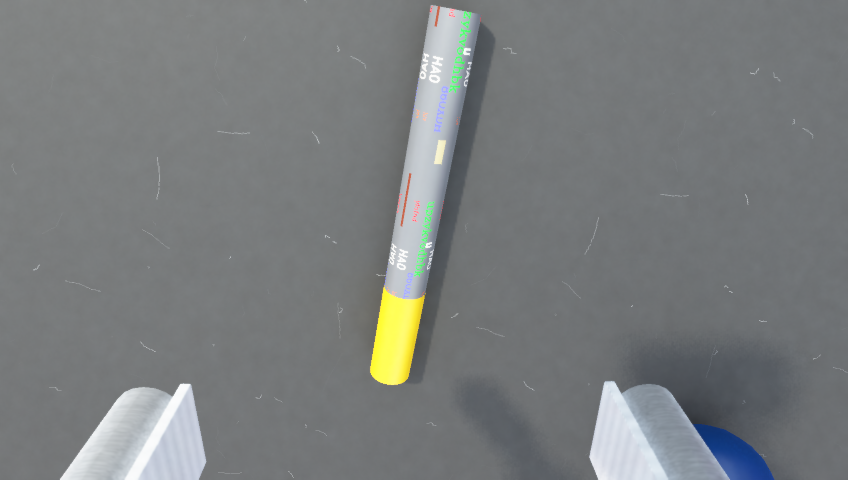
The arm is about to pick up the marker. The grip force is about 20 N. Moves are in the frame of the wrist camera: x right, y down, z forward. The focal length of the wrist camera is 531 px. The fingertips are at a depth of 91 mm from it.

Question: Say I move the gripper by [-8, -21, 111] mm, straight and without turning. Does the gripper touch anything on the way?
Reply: No.
